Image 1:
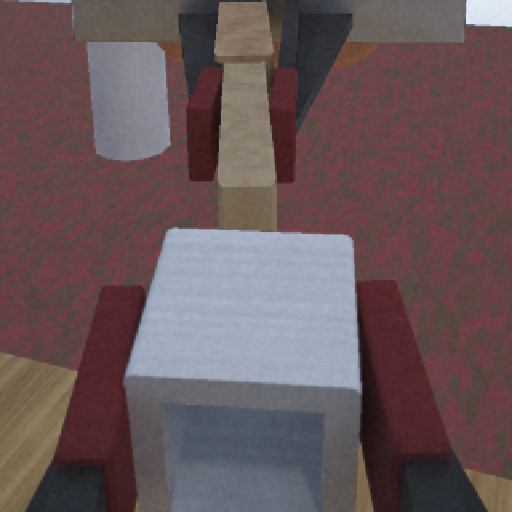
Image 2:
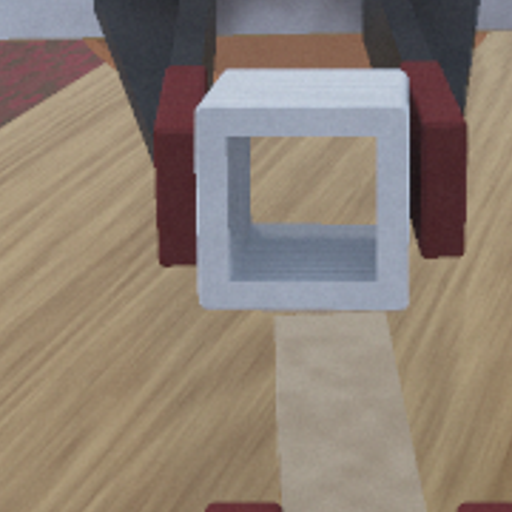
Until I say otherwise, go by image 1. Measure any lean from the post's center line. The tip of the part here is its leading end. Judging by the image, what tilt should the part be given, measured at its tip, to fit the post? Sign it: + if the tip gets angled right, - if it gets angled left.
-6°
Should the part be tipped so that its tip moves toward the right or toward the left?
Its tip should move toward the left.
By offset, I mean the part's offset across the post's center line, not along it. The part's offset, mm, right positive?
1.3 mm
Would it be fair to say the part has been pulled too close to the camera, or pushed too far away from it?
pulled
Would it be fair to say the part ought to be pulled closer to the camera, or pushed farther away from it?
pushed
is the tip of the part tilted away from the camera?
no
